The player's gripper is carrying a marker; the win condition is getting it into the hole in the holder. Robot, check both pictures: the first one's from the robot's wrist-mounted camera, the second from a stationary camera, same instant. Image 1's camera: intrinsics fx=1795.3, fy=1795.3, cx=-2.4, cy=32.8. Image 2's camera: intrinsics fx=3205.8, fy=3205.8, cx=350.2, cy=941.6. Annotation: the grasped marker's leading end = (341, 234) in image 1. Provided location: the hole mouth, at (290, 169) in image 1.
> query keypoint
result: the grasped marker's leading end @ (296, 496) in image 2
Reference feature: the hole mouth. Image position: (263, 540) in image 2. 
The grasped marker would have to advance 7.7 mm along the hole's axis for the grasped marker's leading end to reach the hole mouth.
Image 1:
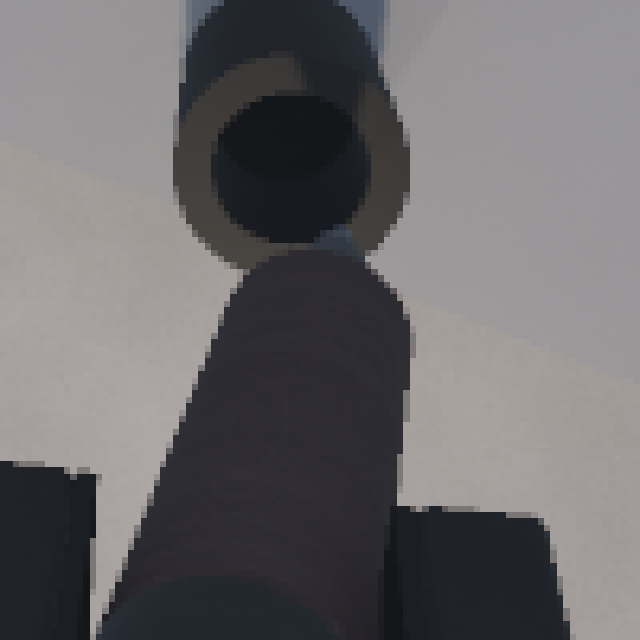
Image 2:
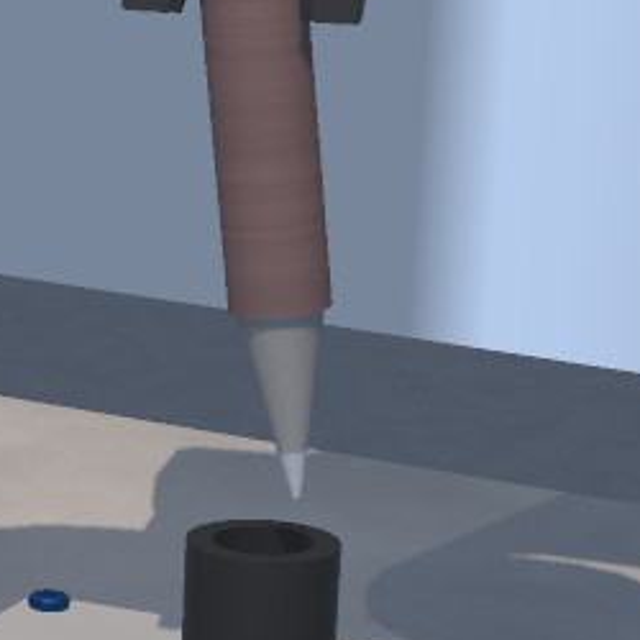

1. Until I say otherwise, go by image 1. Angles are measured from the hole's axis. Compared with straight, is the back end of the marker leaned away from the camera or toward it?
Toward the camera

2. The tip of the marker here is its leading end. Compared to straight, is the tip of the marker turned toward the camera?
No

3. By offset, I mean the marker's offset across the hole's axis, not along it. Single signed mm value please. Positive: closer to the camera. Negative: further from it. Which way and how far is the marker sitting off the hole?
-5

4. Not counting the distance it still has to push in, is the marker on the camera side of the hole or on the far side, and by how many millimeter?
On the far side, 5 mm.

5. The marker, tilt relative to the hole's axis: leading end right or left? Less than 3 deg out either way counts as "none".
Right

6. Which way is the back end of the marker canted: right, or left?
It's canted left.

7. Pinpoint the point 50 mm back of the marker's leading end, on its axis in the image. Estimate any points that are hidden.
(284, 467)

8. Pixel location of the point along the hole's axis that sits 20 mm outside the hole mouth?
(299, 235)

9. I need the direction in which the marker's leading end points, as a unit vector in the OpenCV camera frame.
[0.25, -0.19, 0.95]

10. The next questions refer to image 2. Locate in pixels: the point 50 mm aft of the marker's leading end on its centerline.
(265, 136)

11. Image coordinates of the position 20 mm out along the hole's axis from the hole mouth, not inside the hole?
(270, 402)

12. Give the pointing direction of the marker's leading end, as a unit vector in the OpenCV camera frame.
[0.08, 0.92, 0.38]

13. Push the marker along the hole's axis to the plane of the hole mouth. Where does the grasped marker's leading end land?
(293, 549)

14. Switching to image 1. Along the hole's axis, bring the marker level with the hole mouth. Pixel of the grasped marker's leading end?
(336, 208)
